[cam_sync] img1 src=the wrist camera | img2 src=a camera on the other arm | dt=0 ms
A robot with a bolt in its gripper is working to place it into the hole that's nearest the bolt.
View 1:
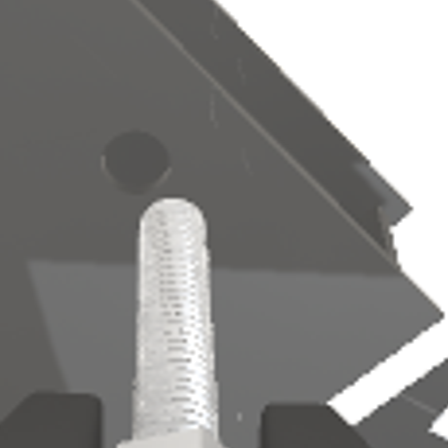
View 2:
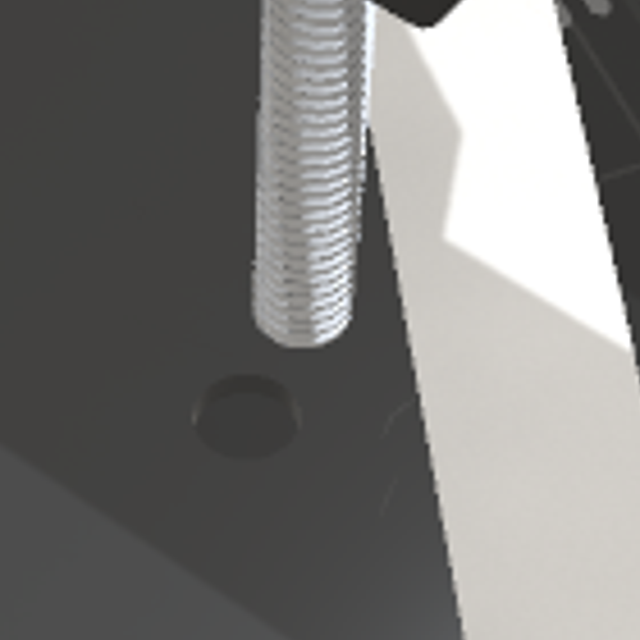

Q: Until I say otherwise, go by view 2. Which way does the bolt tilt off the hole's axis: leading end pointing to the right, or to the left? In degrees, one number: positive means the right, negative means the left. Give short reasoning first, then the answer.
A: Leading end at (302, 310)
30 mm back along its center line: (316, 57)
If it were straight, that would be at (311, 41)
The difference has a component of 5.9 px to the right
At about 14.1 px/mm, that's 5.9 / 14.1 = 0.4 mm
Its tail end leans asin(0.4 / 30) = 1° that way, so its leading end points to the left
So: -1
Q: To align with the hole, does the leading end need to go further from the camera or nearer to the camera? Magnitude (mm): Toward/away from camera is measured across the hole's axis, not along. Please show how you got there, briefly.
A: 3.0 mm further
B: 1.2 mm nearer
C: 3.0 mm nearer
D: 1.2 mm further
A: View 2: leading end at (302, 310), hole at (246, 416)
View 1: leading end at (172, 226), hole at (135, 163)
Let g be the gap along the axis, d the offset away from view 2's camera, and s the offset to the right in view 2
s ≈ 4.4 mm
In view 2 it looks 8.4 mm out along the axis: 0.61 g + 0.8 d - 0.01 s = 8.4
In view 1 it looks 6.7 mm out along the axis: 0.42 g - 0.65 d - 0.63 s = 6.7
Solving: g = 17.8 mm, d = -3.0 mm
So: A
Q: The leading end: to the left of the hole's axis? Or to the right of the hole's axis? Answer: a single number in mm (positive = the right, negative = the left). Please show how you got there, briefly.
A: Leading end at (302, 310), hole at (246, 416)
Gap along the axis ≈ 18.0 mm
Pushed straight in, it lands at (298, 447)
Its miss has a component of 52.4 px to the right
Scale that way ≈ 11.92 px/mm
Offset = 52.4 / 11.92 = 4.4 mm
So: 4.4
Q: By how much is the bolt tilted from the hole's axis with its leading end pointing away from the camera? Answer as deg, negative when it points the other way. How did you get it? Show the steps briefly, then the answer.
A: If it were straight, the bolt would be seen about 39° from end-on
It's seen about 36° from end-on
Its tail end leans 39 - 36 = 3° nearer to the camera, so its leading end points further from the camera
So: 3
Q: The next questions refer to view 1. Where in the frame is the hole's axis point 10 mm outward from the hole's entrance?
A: (131, 196)
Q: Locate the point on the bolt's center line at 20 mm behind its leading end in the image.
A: (174, 318)
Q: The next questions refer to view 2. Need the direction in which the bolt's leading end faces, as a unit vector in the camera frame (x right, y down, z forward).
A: [0.02, 0.47, 0.88]
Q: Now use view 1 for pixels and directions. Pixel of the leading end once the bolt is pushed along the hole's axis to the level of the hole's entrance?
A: (177, 163)
